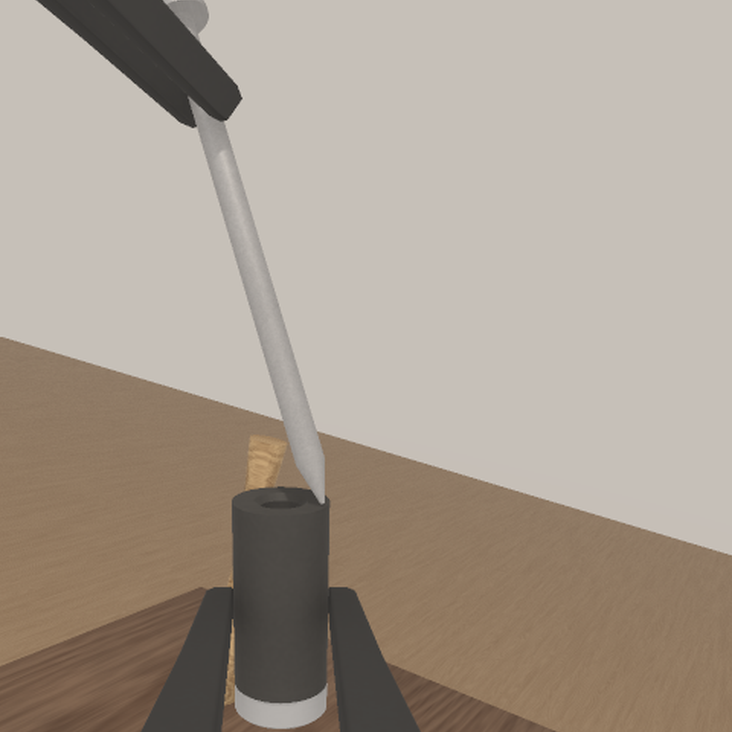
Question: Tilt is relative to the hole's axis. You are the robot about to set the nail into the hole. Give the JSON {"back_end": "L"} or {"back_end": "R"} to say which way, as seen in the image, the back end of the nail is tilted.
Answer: {"back_end": "L"}
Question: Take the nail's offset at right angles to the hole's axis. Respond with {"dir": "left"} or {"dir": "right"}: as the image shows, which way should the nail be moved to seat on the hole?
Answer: {"dir": "left"}
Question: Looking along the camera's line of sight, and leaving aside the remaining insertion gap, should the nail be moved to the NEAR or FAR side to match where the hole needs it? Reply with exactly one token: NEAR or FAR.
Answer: FAR
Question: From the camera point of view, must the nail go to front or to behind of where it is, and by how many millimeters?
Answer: To behind, 2.3 mm
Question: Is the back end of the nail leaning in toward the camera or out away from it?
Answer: away
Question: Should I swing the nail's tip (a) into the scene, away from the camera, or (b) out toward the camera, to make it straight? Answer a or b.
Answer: a
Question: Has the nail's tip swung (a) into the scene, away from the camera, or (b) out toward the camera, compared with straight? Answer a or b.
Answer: b
